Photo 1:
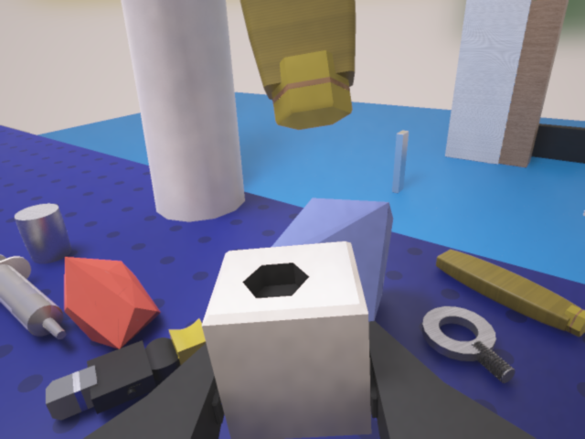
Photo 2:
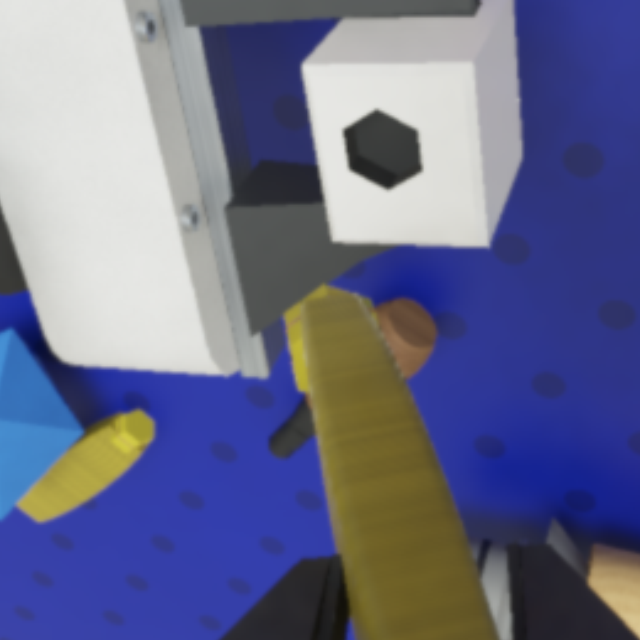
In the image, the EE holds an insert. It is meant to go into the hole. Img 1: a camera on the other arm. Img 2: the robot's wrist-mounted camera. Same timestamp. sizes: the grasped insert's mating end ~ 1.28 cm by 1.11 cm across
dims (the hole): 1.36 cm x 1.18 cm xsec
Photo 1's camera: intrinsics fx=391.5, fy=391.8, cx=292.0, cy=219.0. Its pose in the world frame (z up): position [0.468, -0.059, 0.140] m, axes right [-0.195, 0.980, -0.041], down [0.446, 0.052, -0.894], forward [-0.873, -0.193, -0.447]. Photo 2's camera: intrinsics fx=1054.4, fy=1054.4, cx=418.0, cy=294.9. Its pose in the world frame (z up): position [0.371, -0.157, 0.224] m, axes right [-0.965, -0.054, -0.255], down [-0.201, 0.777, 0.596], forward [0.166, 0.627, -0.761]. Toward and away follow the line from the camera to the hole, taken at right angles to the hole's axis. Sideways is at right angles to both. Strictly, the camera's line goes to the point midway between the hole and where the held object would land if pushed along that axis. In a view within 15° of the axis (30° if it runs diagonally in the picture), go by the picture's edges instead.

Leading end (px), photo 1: (314, 119)
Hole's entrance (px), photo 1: (275, 279)
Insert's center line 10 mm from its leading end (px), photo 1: (306, 59)
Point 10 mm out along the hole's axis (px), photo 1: (269, 235)
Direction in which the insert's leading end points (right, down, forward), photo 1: [0.13, 0.99, -0.03]
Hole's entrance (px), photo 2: (382, 150)
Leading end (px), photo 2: (329, 325)
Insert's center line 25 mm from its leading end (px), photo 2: (362, 438)
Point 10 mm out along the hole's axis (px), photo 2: (363, 181)
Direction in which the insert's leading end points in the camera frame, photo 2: [-0.22, -0.47, 0.86]
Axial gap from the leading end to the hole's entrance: 30.5 mm
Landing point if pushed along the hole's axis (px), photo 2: (392, 211)
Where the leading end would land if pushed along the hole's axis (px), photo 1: (326, 274)
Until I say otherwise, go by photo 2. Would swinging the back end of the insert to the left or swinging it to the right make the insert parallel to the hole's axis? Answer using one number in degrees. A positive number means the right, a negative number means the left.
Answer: -21
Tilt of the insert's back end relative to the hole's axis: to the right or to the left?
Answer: Right
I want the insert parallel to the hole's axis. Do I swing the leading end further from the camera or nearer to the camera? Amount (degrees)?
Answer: Nearer, 18°
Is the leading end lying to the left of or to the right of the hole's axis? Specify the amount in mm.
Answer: Right, 5.8 mm
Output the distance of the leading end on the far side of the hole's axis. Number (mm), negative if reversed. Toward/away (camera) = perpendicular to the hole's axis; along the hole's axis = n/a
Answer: 8.3
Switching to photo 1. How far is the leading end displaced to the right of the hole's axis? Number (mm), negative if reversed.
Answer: 10.1
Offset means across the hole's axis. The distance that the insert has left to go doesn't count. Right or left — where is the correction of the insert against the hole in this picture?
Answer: Left
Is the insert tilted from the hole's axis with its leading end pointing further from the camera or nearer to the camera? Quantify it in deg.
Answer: Nearer, 27°
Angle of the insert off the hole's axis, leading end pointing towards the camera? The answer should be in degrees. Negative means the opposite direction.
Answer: 27
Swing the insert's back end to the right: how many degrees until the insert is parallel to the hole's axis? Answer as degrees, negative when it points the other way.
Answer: 1
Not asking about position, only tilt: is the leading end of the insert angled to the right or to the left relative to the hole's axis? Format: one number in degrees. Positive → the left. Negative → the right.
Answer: -1
